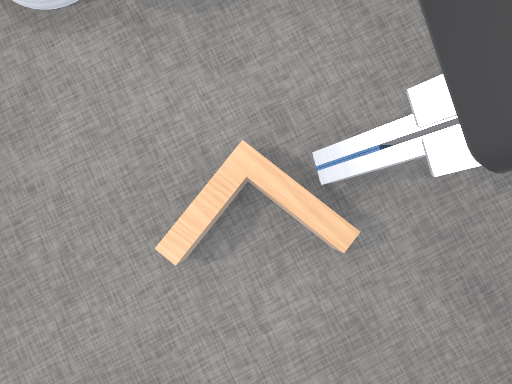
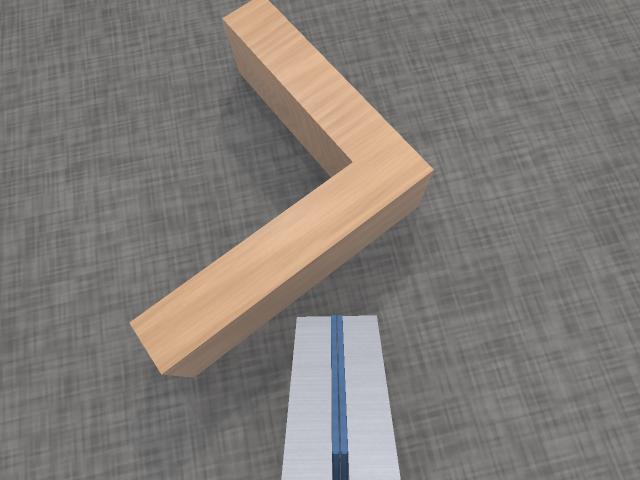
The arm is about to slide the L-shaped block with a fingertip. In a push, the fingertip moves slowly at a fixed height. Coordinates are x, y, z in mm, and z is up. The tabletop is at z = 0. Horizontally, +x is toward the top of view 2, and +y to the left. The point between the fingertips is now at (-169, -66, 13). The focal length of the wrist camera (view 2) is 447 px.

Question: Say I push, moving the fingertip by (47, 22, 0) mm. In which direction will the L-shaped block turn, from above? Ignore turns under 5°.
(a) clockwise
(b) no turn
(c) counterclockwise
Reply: a

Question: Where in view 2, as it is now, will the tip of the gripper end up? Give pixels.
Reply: (260, 182)

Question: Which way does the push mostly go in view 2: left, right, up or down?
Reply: up

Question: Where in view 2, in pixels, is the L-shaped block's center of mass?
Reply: (299, 183)
